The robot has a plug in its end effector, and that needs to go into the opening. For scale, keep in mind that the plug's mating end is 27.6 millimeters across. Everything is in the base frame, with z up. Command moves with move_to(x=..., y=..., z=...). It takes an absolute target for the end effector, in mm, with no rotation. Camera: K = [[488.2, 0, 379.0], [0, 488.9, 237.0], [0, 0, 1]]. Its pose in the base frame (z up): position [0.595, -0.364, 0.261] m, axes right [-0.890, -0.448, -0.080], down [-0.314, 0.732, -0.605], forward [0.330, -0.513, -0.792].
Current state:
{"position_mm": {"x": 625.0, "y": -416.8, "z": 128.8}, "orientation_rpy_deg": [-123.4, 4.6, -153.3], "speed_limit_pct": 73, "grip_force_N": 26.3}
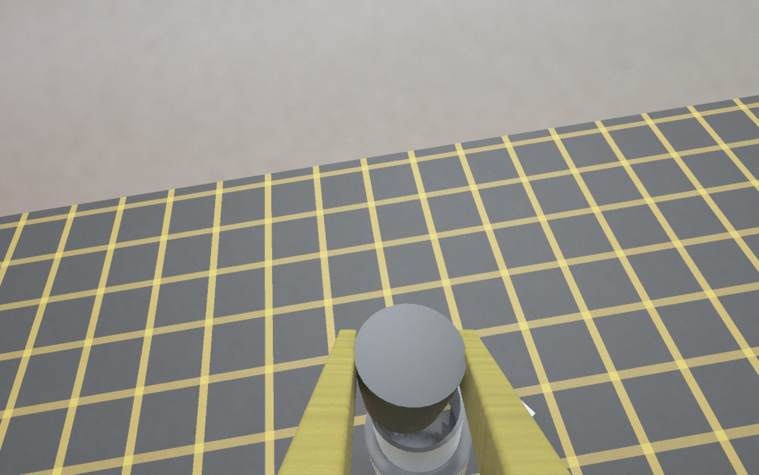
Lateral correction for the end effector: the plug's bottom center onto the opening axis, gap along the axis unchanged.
move_to(x=622.3, y=-419.8, z=128.8)

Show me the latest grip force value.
26.3 N

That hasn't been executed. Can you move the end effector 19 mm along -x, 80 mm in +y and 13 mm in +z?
move_to(x=606.0, y=-336.8, z=141.8)
